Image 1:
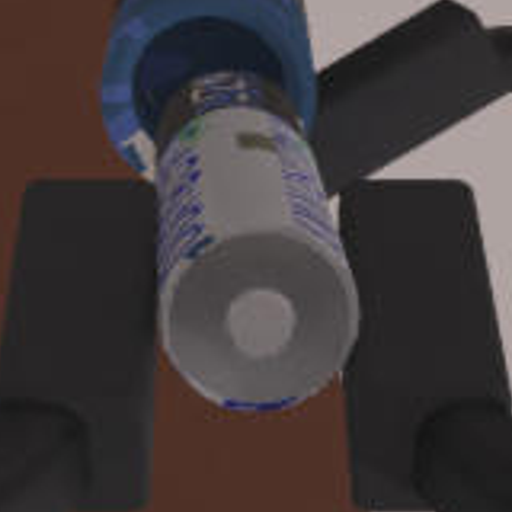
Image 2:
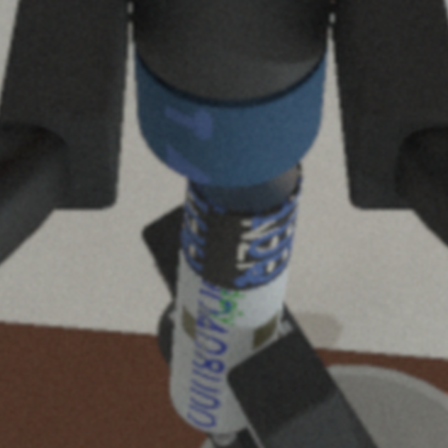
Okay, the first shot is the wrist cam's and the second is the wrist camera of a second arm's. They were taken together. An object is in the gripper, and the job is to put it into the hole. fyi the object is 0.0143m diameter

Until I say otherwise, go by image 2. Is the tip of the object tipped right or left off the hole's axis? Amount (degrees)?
3° right
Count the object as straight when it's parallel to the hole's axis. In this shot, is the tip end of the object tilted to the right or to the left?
It's tilted to the right.
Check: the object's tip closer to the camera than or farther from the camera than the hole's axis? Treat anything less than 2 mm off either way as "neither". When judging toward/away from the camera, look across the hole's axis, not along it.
neither
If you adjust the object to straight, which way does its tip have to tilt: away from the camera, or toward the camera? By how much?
Toward the camera, 5 degrees
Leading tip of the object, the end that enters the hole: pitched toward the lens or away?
Away
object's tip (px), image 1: (229, 142)
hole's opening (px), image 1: (208, 96)
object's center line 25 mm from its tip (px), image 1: (242, 217)
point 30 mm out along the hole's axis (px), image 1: (205, 206)
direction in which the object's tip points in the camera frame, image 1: [-0.05, -0.28, 0.96]
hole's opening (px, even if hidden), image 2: (229, 109)
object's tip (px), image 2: (245, 169)
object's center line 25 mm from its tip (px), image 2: (231, 289)
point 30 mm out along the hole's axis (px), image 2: (227, 247)
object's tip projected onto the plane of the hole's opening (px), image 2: (246, 117)
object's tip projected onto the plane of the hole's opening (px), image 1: (229, 107)
